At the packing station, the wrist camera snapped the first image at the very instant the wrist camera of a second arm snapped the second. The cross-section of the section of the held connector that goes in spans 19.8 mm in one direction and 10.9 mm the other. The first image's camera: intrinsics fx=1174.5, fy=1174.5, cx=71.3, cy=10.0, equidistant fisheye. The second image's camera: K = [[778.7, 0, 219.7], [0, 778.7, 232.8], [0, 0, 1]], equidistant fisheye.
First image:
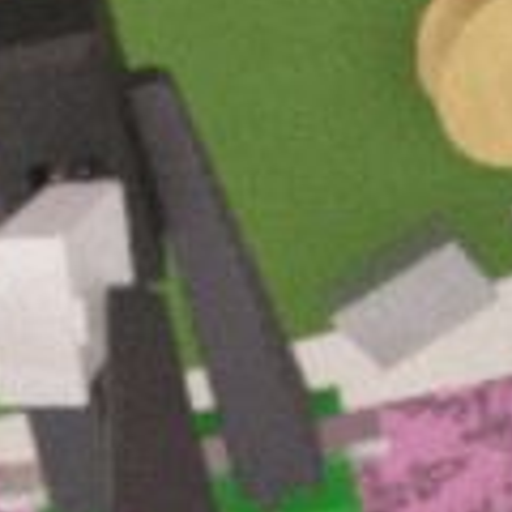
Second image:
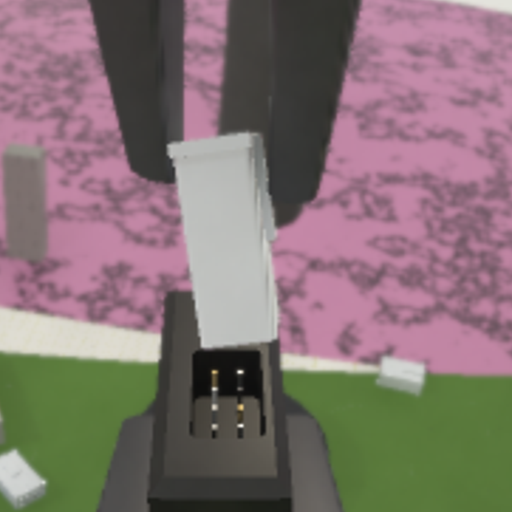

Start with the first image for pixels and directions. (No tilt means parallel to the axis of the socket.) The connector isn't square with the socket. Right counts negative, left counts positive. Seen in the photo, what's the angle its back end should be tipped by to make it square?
-14.7°
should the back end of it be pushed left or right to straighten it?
right
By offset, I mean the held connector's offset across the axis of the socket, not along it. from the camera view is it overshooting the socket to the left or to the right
to the right
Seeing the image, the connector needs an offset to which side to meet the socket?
The left
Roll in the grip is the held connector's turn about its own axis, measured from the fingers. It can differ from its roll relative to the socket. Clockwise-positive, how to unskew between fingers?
+8.8°
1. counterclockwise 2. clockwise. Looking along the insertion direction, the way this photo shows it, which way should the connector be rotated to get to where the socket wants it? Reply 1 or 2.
1
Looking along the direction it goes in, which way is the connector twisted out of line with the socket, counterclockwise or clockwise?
It's twisted 3.3° clockwise out of line.
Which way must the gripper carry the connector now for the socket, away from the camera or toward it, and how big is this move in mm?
Away from the camera, 2.7 mm.
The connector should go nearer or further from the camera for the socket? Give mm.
Further, 2.7 mm.
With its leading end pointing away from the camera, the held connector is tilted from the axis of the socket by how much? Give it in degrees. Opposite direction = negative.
25.2
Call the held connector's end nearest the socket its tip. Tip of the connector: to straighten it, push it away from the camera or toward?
Toward
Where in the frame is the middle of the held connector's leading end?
[91, 249]
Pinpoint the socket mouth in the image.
[80, 211]
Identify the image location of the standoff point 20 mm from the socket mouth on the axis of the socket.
[78, 308]
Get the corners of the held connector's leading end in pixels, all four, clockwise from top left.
[45, 184], [120, 180], [136, 313], [63, 315]
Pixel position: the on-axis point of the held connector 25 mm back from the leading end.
[39, 311]
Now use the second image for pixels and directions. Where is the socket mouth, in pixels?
[227, 391]
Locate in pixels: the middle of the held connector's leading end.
[243, 330]
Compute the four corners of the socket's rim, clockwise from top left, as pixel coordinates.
[193, 349], [261, 349], [266, 438], [189, 438]
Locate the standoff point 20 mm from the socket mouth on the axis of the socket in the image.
[228, 293]
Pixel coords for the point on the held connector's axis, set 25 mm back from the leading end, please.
[219, 169]
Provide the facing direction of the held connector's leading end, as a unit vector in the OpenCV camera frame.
[0.14, 0.99, 0.09]
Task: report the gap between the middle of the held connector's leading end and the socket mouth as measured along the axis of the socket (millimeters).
11.1 mm
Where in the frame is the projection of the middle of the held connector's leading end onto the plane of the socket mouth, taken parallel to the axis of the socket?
[241, 381]
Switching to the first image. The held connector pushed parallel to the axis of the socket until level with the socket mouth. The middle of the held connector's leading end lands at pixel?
[91, 198]
